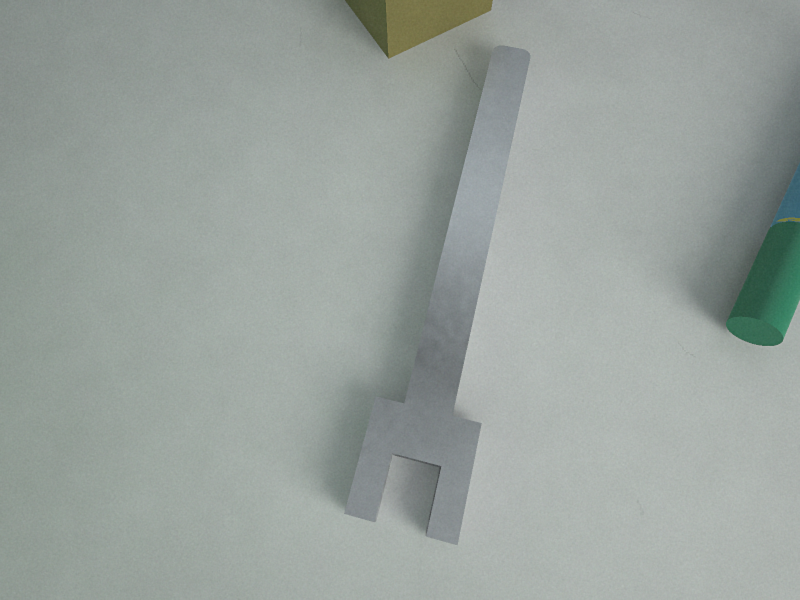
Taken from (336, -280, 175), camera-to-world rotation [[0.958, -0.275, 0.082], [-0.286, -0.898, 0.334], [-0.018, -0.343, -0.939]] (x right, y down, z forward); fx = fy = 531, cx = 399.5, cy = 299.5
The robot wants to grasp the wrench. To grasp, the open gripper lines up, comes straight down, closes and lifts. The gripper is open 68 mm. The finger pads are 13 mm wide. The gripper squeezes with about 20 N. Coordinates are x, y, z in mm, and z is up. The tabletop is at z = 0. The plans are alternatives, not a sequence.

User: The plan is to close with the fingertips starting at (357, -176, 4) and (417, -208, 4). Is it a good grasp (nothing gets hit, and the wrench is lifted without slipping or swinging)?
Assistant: Yes

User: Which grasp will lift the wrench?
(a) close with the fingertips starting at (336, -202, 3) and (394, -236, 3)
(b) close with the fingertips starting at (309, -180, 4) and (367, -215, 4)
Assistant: (a)

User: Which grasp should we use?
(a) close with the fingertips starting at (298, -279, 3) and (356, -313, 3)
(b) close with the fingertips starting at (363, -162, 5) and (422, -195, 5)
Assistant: (b)

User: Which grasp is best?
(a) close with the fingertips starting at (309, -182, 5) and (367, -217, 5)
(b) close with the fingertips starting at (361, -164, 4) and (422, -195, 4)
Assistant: (b)
